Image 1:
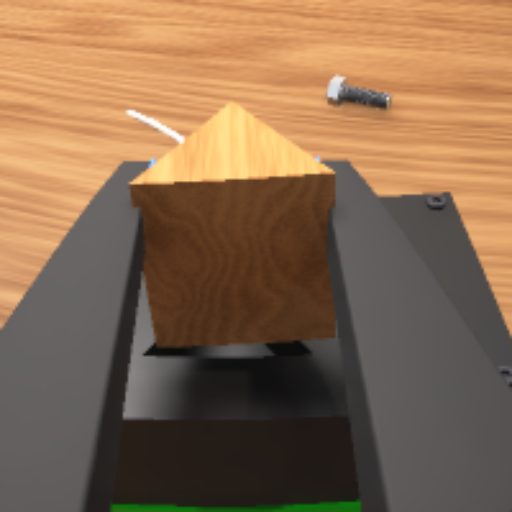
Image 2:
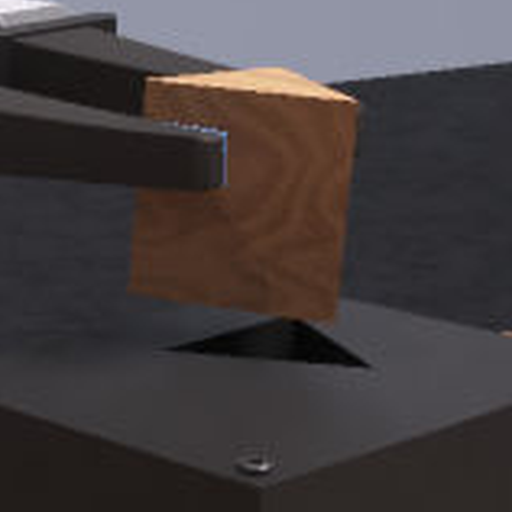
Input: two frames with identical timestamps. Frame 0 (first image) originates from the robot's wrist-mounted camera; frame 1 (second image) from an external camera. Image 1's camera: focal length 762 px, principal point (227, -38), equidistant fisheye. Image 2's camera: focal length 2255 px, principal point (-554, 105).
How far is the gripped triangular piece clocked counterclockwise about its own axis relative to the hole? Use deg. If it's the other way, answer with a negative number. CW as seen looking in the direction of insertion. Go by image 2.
-1

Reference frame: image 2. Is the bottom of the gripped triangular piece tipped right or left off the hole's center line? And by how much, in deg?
left, 5°

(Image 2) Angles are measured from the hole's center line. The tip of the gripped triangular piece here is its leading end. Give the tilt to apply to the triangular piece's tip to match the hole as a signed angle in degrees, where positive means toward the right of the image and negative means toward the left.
+5°

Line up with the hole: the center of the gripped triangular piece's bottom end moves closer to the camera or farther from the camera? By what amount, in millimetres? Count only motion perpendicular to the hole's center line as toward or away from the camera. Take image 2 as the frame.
closer, 0.1 mm
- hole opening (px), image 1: (227, 322)
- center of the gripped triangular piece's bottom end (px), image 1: (245, 310)
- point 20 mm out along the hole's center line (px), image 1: (226, 257)
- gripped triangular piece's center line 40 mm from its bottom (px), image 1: (231, 151)
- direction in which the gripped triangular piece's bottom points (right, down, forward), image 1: [0.07, 0.96, 0.27]
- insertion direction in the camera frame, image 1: [0.01, 0.95, 0.32]
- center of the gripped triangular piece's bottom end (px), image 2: (240, 296)
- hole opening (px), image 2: (275, 343)
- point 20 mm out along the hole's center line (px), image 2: (276, 238)
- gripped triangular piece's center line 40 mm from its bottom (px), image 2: (260, 84)
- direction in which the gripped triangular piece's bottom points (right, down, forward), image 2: [-0.03, 0.98, 0.18]
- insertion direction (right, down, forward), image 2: [0.05, 0.98, 0.18]
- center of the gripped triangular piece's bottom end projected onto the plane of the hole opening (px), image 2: (239, 342)
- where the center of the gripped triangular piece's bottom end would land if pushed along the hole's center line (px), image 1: (245, 338)
